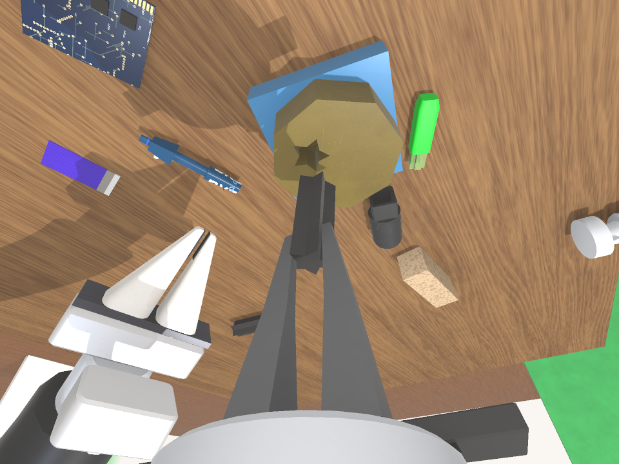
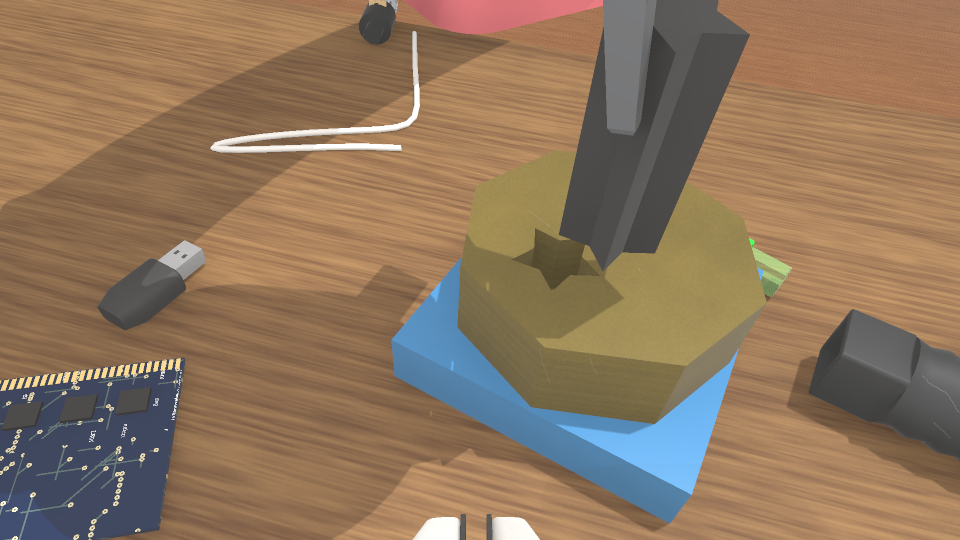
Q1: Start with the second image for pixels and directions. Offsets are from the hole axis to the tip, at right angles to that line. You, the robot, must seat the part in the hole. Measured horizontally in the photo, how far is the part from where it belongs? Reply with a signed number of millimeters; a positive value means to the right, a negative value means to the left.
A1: +10.7 mm

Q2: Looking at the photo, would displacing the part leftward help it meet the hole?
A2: Yes

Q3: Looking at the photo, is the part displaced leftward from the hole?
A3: No

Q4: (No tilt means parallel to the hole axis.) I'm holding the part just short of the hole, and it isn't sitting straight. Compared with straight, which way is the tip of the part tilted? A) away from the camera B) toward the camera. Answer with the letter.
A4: A

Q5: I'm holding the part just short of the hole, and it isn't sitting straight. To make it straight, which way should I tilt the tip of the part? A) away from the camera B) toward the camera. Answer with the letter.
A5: B

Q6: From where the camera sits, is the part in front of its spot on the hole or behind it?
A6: in front

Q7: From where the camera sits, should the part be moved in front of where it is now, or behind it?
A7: behind

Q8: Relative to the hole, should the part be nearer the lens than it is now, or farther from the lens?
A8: Farther
